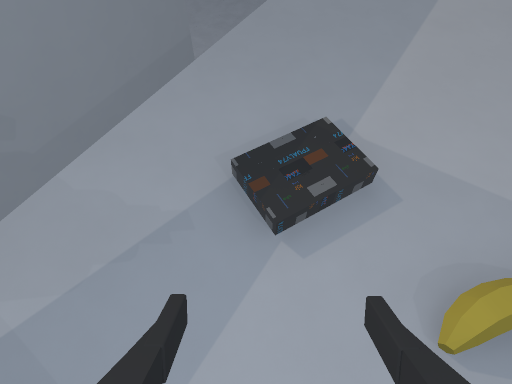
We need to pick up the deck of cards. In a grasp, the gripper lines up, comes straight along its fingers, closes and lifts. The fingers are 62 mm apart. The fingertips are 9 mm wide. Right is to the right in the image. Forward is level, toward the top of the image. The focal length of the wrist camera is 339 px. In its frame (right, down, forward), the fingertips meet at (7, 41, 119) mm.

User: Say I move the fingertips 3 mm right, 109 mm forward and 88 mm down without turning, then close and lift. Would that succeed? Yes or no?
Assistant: No

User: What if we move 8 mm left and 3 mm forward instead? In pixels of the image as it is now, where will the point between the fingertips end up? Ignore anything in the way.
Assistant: (253, 300)

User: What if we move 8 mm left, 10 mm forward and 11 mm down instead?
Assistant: (254, 292)
